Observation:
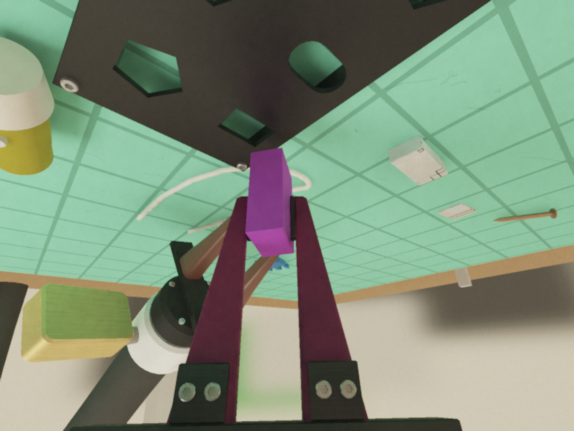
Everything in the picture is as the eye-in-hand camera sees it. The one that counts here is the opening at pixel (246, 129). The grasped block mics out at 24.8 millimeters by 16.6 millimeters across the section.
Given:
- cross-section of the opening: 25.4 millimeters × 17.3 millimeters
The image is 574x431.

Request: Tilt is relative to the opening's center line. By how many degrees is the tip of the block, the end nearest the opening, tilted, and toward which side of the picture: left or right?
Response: 1.9° to the right
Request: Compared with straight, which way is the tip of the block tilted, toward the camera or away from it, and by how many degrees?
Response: Away from the camera, 7.8°
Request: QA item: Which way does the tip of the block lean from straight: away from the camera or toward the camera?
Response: The tip leans 7.8° away from the camera.
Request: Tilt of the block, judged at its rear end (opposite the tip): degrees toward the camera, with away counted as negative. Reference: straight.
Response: 7.8°
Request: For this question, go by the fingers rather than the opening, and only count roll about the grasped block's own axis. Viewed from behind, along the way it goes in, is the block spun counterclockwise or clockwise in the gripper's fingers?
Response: counterclockwise
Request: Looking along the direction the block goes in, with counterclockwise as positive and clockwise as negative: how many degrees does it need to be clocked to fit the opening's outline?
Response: 33.3°
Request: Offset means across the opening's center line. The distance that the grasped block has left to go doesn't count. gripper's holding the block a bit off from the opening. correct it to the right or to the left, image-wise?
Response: to the left
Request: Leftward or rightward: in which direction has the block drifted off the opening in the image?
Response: Rightward
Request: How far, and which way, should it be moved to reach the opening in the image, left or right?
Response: 13.8 mm left
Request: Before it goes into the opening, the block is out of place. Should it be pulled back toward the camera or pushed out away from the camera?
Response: Pulled back
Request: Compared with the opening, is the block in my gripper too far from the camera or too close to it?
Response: It's too far from the camera.
